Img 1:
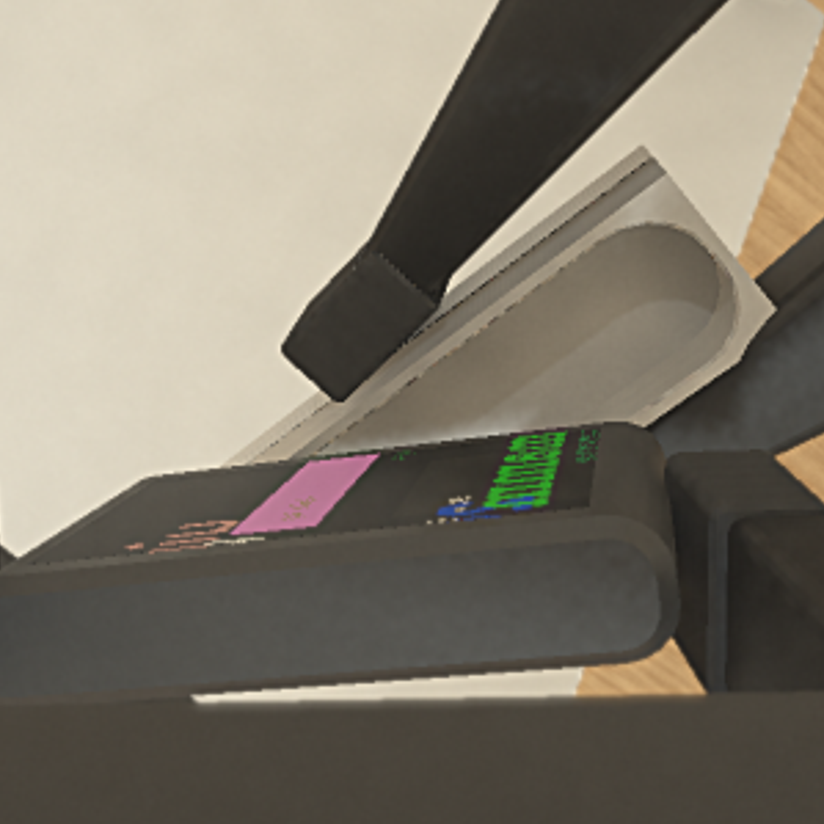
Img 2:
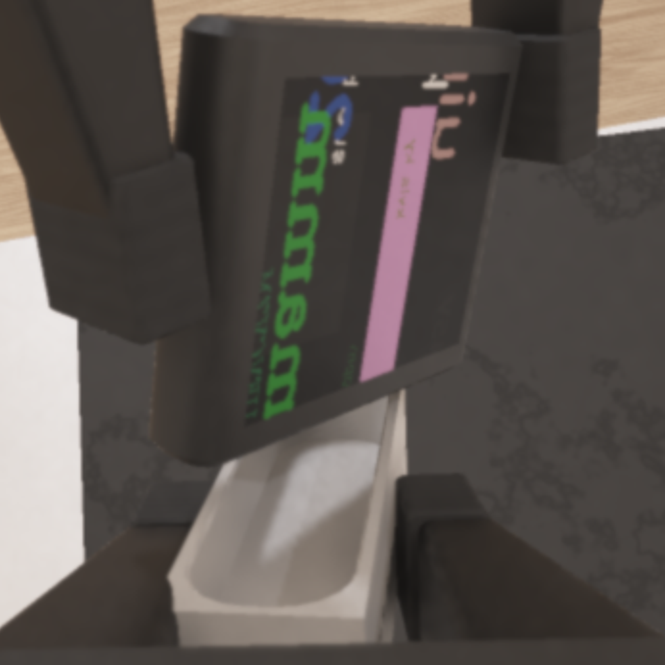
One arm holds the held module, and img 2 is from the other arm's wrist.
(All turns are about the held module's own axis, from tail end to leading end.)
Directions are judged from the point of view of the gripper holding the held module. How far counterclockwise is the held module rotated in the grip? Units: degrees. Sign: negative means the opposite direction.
7
